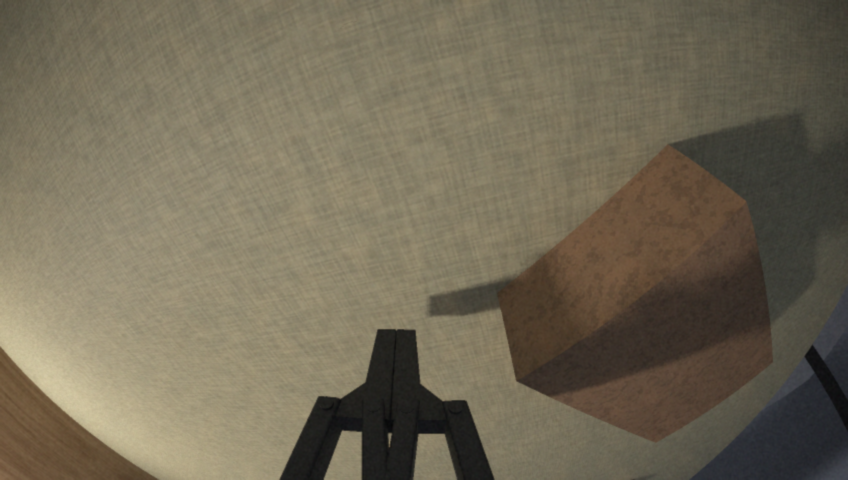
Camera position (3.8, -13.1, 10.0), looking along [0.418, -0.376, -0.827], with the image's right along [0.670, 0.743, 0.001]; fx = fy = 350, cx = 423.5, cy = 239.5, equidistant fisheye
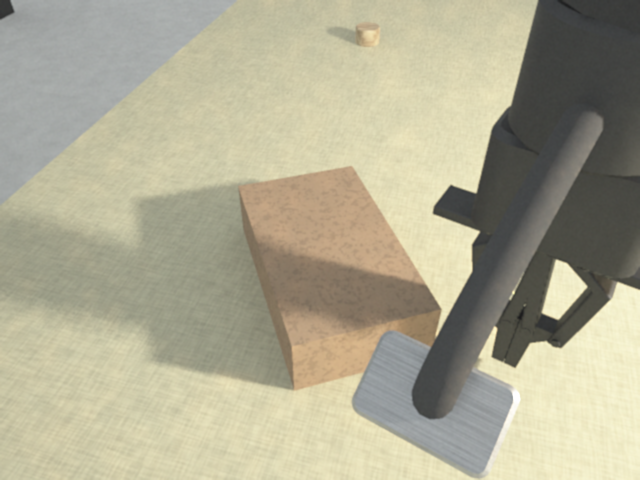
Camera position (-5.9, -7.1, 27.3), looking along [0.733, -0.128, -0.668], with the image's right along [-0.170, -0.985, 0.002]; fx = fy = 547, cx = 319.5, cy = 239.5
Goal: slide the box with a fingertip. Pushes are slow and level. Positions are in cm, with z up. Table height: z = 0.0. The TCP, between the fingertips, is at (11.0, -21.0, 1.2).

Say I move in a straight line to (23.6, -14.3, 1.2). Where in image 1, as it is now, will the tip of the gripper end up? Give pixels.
(643, 378)

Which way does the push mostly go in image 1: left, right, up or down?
right

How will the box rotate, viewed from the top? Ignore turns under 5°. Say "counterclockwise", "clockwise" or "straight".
counterclockwise
